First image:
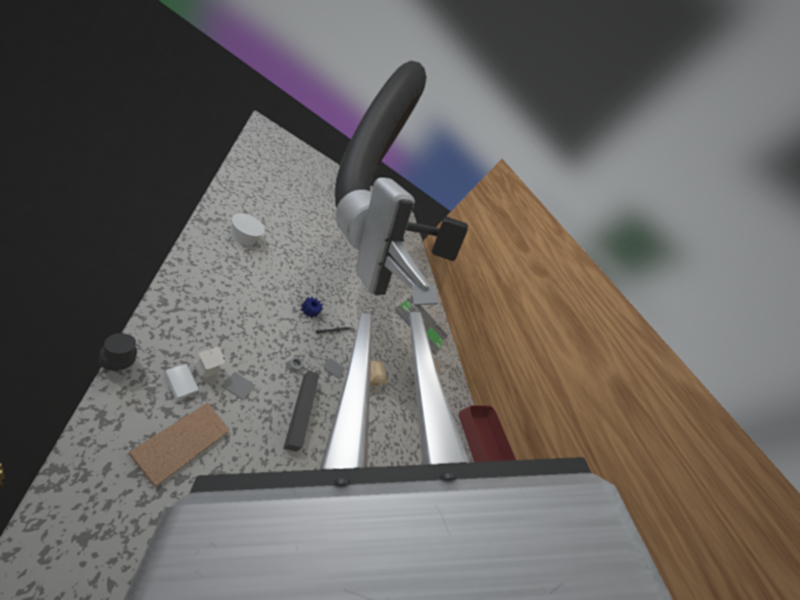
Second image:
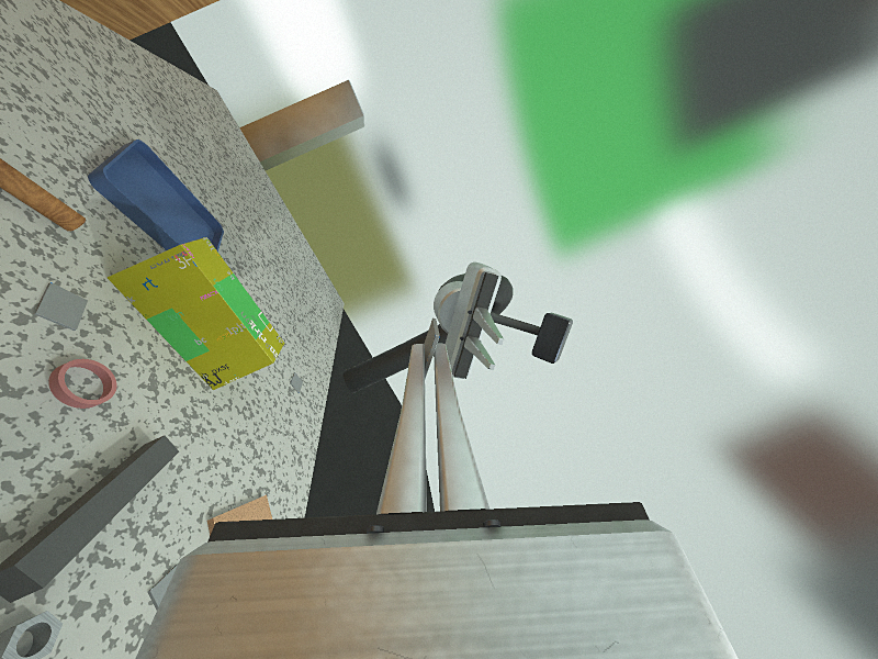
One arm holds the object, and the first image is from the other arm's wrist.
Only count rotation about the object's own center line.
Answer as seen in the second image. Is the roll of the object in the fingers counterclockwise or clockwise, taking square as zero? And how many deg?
clockwise, 19°
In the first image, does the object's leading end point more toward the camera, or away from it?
toward
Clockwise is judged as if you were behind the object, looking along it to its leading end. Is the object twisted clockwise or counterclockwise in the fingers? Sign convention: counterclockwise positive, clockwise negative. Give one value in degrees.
-19
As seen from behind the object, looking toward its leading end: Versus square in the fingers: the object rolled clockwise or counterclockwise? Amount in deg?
clockwise, 19°
